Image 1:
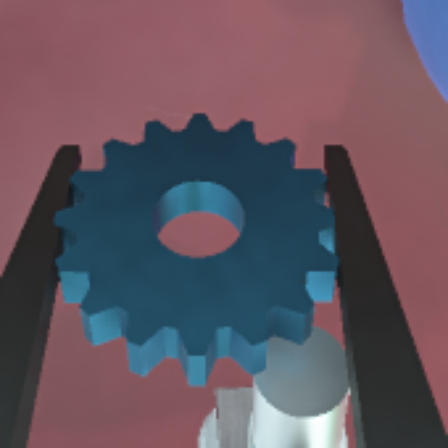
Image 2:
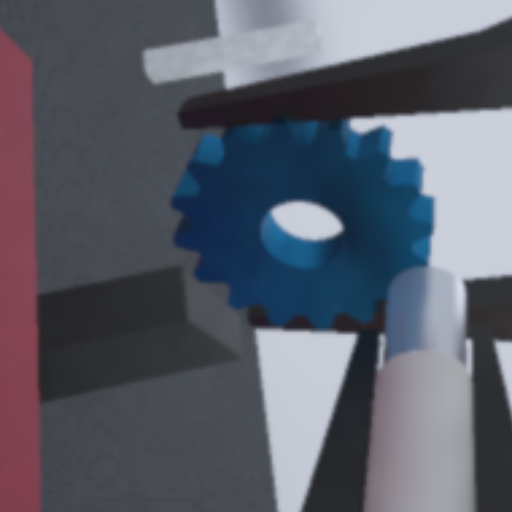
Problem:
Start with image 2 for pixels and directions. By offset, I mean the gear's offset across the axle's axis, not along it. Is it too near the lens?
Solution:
Yes

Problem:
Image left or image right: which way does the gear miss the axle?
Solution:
Image left

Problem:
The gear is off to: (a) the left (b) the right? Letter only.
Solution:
a
